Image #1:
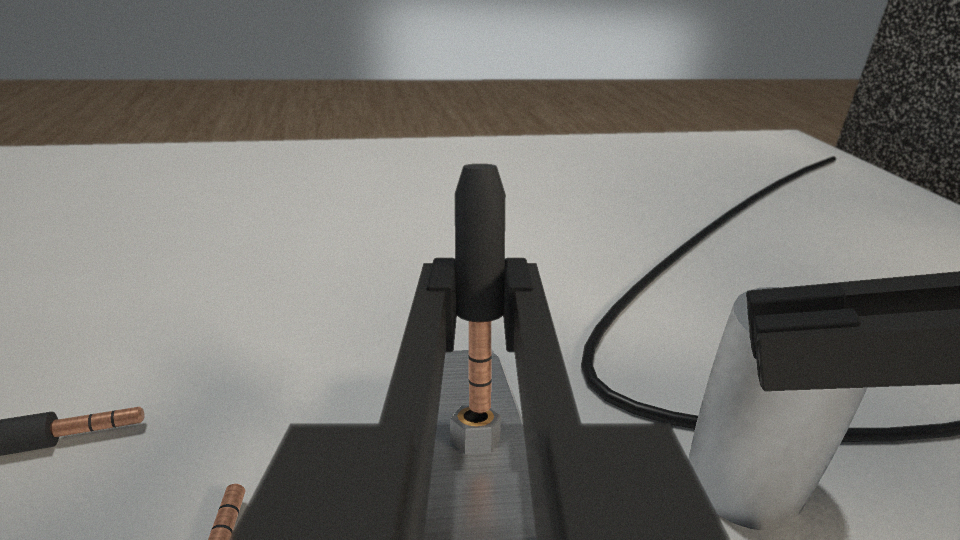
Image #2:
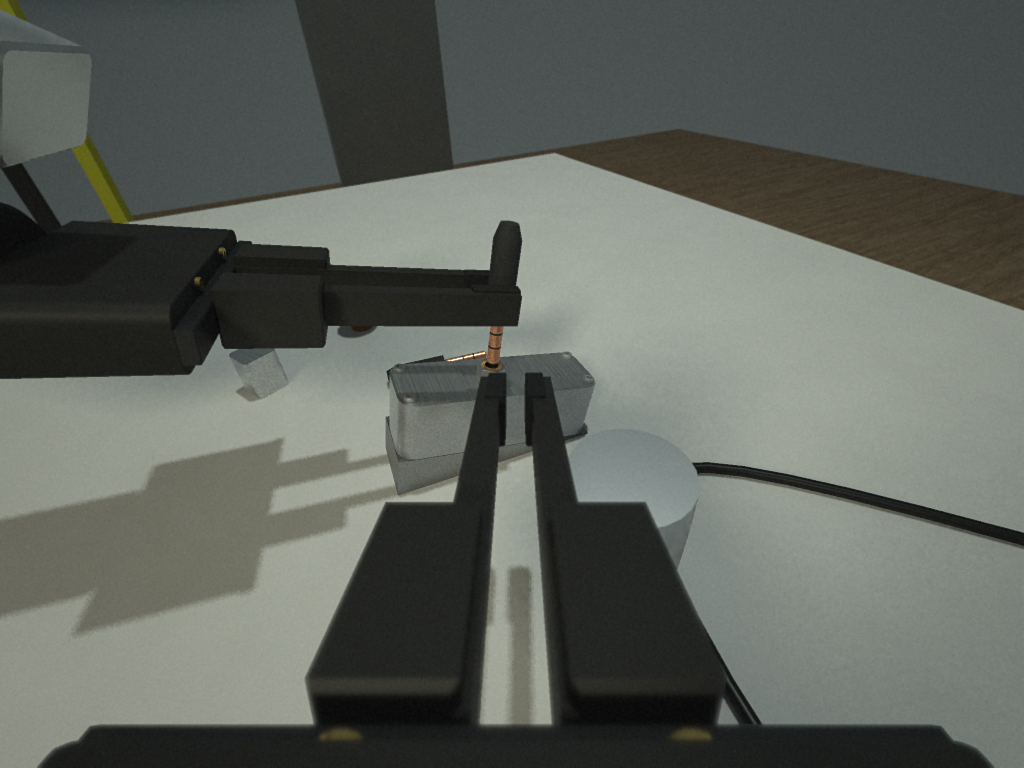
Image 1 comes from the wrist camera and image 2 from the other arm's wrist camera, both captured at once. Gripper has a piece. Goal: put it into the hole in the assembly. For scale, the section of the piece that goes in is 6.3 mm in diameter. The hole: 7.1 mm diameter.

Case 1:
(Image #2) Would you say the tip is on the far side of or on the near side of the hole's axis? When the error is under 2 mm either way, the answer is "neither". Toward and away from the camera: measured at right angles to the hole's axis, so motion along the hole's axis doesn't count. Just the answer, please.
neither
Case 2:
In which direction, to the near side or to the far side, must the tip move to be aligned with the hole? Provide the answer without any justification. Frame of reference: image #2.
far side
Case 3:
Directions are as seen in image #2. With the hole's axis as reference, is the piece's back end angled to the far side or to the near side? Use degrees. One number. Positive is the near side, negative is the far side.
-1
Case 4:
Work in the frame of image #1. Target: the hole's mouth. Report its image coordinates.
[475, 416]
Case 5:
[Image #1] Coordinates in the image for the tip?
[480, 409]
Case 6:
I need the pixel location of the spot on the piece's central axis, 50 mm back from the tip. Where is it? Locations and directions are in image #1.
[480, 241]
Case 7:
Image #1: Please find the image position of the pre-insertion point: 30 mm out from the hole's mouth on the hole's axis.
[477, 319]
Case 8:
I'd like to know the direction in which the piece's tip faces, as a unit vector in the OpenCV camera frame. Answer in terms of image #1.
[0.00, 0.94, 0.33]
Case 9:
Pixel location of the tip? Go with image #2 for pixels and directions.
[492, 362]
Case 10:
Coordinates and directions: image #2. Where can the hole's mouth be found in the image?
[491, 364]
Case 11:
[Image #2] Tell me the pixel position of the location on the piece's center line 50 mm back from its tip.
[504, 266]
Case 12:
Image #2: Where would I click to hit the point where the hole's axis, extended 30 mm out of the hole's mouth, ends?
[499, 311]
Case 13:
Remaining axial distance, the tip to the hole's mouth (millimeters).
2.4 mm
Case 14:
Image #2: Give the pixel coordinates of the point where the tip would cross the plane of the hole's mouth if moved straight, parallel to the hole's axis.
[492, 366]
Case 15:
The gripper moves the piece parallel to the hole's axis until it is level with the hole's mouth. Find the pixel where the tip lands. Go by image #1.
[479, 416]
